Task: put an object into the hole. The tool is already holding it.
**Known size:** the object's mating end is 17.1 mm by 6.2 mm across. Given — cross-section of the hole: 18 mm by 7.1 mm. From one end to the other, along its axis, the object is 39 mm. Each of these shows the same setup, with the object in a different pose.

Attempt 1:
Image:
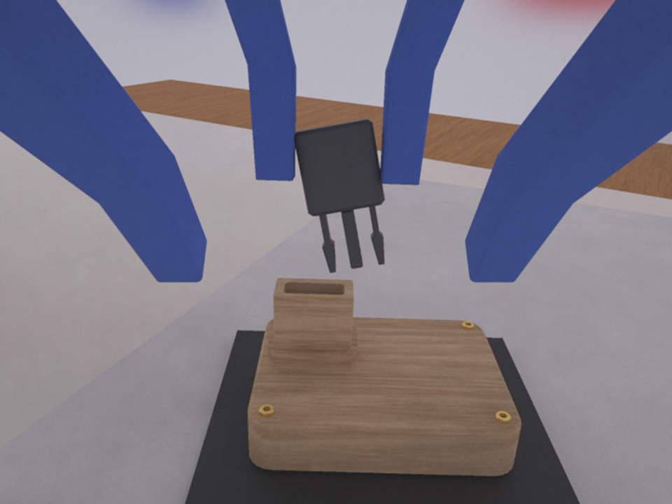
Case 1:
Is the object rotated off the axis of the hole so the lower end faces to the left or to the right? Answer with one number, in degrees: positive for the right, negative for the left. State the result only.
+12

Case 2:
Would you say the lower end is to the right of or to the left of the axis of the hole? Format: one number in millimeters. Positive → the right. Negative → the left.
+12

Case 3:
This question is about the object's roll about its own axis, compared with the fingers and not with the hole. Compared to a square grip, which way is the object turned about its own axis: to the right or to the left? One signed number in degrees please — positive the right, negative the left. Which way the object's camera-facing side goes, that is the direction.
-1

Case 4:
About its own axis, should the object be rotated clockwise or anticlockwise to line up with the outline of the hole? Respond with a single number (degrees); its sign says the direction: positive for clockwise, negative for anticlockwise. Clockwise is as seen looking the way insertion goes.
0
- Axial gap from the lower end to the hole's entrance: 12 mm

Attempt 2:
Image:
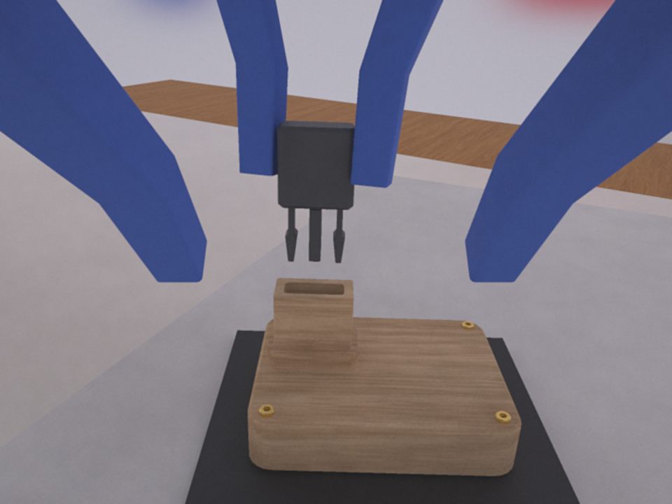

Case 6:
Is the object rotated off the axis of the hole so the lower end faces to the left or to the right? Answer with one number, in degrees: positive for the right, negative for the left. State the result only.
0

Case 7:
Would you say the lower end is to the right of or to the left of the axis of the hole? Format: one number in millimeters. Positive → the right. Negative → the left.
0

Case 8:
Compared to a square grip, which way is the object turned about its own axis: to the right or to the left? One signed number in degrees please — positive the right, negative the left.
+14

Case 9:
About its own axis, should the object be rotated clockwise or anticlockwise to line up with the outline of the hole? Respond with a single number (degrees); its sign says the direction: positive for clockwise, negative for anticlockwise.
0
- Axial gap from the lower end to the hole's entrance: 10 mm

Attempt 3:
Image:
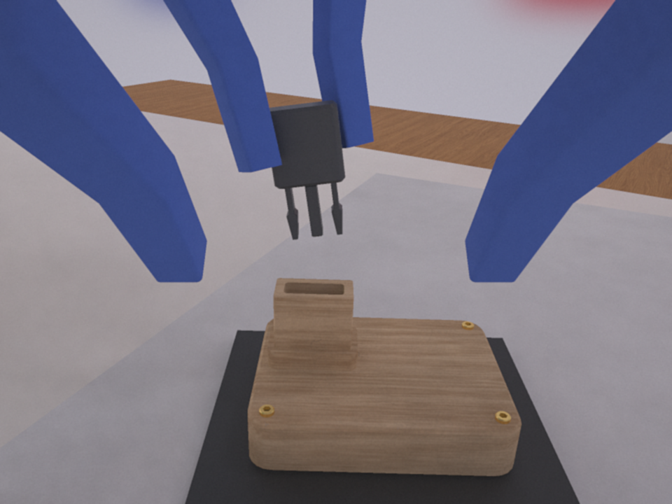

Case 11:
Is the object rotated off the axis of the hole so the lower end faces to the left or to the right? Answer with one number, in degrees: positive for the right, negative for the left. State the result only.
+8

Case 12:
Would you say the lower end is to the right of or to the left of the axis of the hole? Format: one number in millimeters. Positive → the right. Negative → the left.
+1

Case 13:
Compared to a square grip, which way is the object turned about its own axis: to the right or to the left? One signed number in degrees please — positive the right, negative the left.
-30

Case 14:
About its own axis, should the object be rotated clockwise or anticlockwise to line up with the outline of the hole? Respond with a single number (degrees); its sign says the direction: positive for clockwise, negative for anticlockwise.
+1
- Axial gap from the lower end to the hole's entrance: 13 mm

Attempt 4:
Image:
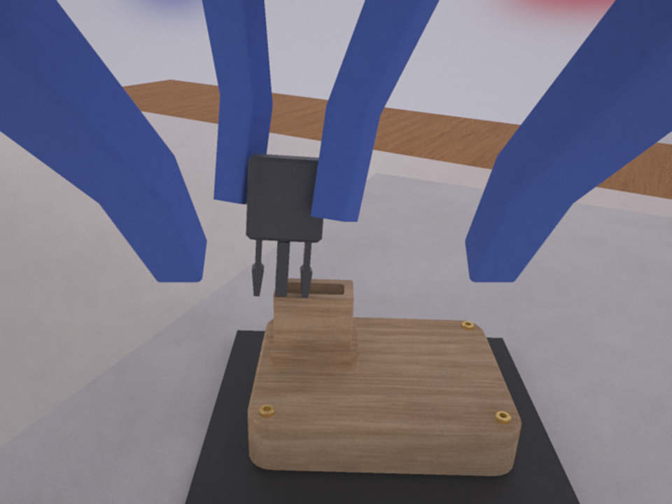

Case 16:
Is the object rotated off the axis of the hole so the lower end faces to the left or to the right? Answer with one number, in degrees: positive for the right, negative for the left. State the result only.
-3

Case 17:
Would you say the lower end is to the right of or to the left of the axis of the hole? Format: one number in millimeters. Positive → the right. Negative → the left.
-10

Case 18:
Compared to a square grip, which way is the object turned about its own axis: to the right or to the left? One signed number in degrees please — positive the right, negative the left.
+31

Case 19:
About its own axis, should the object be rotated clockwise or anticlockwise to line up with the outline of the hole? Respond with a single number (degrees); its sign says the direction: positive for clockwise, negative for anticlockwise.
+6
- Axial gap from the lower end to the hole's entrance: 2 mm

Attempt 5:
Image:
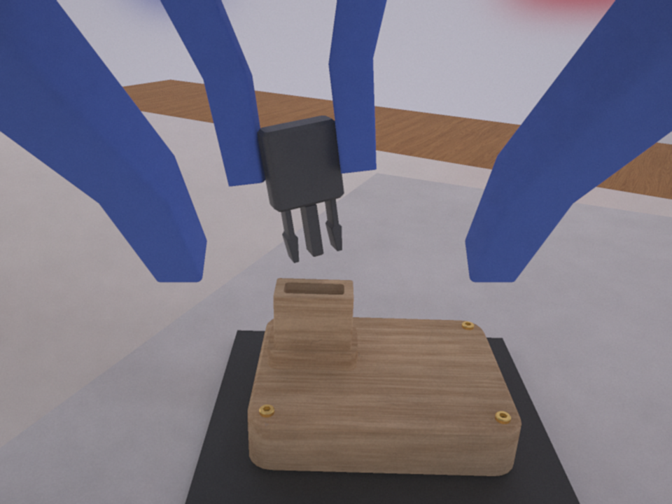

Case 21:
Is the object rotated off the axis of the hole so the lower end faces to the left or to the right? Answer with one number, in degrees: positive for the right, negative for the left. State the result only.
+9

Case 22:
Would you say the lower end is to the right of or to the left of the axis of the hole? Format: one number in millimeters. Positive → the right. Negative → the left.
0

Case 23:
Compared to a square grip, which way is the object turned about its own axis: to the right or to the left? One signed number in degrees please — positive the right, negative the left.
+21

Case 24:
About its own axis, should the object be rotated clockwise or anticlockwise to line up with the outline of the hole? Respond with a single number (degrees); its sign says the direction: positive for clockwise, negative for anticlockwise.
+21
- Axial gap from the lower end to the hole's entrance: 10 mm

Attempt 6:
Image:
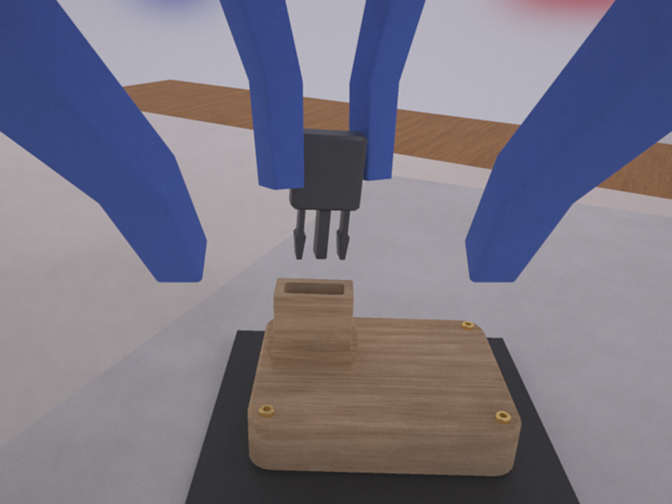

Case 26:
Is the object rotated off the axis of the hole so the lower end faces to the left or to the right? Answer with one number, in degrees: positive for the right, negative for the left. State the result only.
-4

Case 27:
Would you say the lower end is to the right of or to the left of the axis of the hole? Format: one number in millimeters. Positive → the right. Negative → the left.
+1

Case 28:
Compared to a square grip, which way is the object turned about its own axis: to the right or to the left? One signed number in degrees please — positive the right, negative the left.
-22

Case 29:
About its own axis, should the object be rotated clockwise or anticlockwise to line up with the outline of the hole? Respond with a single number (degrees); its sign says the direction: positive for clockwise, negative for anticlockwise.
+11
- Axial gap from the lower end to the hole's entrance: 5 mm
